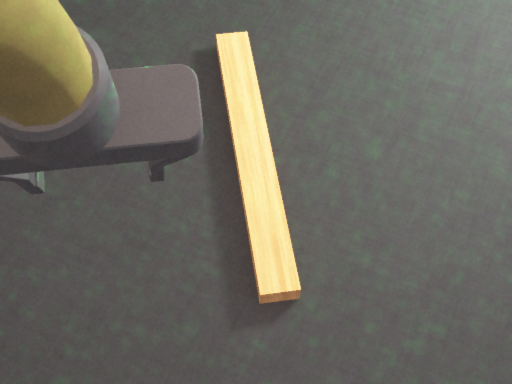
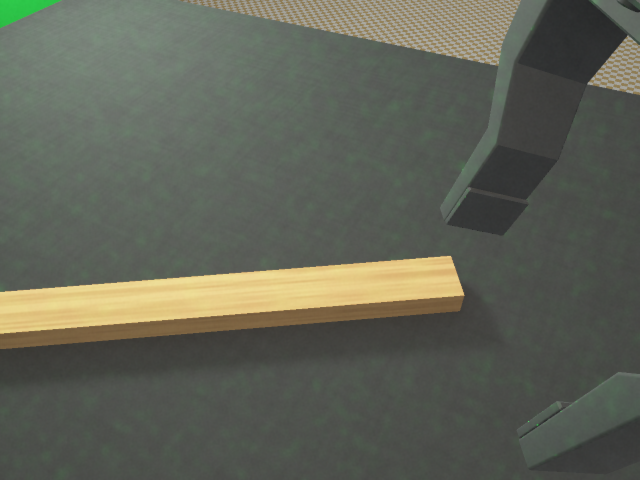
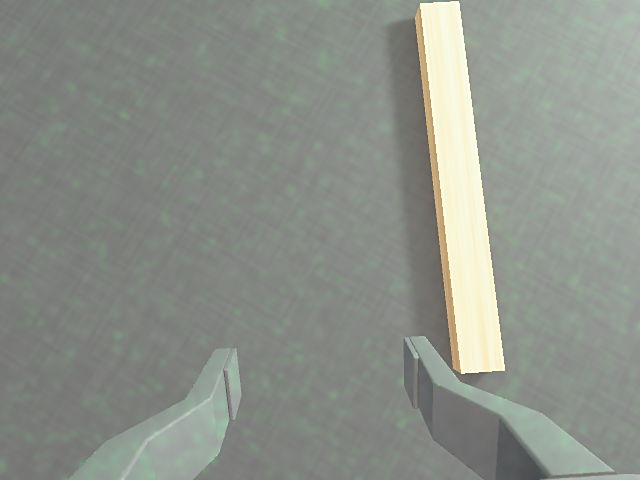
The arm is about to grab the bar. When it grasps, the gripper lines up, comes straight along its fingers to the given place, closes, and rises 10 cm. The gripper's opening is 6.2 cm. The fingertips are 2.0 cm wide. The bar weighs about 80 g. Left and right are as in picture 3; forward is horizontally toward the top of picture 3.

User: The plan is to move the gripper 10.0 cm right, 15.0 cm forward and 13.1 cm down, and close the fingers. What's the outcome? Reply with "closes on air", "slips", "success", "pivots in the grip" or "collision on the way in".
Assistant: success

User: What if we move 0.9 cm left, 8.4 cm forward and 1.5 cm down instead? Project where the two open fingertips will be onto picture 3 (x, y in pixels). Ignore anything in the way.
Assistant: (231, 168) and (371, 161)

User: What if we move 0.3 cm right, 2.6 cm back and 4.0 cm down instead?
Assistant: (261, 409) and (392, 400)
